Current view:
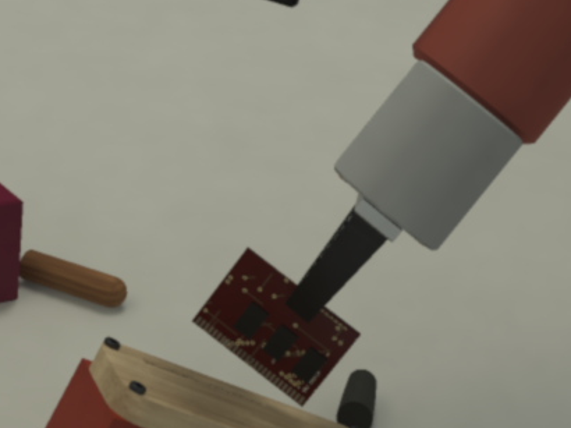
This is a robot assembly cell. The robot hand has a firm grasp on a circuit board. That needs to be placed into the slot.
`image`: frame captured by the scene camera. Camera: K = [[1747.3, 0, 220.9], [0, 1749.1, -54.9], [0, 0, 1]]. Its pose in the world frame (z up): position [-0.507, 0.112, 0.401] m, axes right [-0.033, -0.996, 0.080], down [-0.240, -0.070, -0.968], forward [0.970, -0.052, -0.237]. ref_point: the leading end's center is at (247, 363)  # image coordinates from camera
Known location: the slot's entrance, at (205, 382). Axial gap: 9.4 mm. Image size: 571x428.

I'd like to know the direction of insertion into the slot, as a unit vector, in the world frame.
[-0.12, 0.40, -0.91]
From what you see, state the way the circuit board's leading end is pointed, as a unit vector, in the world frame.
[0.18, 0.46, -0.87]
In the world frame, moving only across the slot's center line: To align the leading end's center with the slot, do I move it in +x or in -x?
-x
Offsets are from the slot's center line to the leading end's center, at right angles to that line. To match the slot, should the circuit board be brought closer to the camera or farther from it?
Closer
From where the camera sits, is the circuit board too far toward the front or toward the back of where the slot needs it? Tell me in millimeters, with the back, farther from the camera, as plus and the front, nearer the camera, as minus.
+18 mm
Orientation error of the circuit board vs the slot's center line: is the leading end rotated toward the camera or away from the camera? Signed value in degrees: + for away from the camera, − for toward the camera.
16
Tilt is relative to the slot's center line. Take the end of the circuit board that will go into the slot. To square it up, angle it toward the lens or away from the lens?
Toward the lens
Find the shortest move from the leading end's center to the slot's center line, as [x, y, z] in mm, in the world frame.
[-14.6, 12.9, 7.6]
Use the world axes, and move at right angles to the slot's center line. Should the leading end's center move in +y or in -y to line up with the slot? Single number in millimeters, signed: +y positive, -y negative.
13
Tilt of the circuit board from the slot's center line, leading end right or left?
left
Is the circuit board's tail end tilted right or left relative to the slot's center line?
right
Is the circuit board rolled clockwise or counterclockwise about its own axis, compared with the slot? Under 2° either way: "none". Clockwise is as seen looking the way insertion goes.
clockwise
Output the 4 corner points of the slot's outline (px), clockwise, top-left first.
(145, 359), (261, 402), (263, 404), (146, 362)
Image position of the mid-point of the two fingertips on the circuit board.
(296, 311)
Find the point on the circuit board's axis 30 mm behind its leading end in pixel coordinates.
(289, 309)
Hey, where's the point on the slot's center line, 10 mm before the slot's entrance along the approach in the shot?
(217, 359)
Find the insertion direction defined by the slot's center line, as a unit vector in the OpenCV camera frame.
[-0.46, 0.88, 0.08]
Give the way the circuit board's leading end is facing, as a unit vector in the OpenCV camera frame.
[-0.53, 0.77, 0.36]
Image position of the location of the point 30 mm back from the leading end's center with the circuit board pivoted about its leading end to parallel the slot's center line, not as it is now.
(283, 296)
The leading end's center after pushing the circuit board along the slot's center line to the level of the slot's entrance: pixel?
(235, 384)
